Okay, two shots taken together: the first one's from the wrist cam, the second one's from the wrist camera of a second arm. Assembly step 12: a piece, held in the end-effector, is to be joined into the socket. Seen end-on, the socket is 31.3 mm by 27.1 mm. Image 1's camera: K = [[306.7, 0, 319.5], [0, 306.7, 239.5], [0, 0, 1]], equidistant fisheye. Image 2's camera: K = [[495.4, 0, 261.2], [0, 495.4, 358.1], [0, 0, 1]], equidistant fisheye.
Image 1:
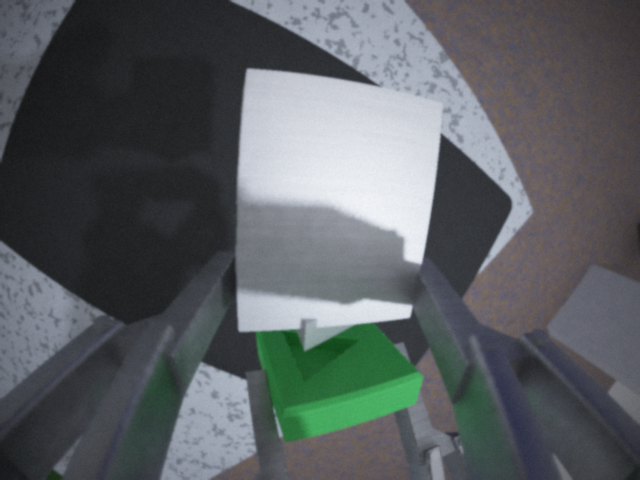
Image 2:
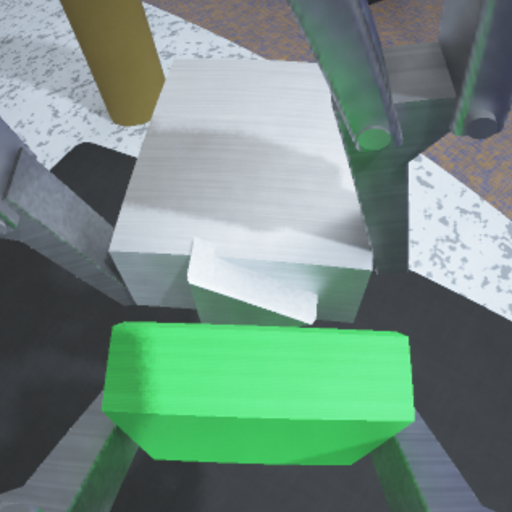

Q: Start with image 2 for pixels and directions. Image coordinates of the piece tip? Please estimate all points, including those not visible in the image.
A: (235, 317)

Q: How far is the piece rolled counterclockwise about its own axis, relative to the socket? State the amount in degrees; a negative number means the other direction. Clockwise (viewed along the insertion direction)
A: -3

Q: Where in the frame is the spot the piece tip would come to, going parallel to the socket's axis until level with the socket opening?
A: (233, 370)

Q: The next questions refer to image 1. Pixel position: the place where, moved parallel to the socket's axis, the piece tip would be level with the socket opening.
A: (318, 351)

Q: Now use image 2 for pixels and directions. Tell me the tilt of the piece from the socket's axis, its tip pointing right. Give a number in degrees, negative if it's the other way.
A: -5

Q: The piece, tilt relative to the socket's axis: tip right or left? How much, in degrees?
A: left, 5 deg

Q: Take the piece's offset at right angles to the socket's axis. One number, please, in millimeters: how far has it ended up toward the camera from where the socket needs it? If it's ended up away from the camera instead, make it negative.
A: +2 mm

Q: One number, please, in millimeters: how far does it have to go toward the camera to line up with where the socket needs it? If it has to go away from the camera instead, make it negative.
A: -2 mm

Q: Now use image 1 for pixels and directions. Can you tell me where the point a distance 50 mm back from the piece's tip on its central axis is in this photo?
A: (332, 177)

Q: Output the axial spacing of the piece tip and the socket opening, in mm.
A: 12 mm

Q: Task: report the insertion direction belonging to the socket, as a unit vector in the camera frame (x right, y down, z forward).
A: [-0.01, 0.95, 0.30]

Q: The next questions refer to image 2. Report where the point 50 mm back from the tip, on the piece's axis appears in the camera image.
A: (259, 152)

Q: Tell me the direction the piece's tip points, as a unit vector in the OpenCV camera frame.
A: [-0.10, 0.93, -0.35]

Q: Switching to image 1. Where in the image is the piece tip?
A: (318, 324)

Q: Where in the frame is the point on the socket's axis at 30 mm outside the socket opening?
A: (315, 275)

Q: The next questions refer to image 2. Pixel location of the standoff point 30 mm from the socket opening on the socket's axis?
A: (238, 255)

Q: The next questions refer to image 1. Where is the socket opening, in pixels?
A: (315, 348)

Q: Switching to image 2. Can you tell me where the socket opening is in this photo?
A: (232, 374)

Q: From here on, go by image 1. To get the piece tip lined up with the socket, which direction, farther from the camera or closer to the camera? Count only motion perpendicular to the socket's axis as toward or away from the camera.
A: farther

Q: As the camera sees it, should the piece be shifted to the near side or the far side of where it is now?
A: the far side
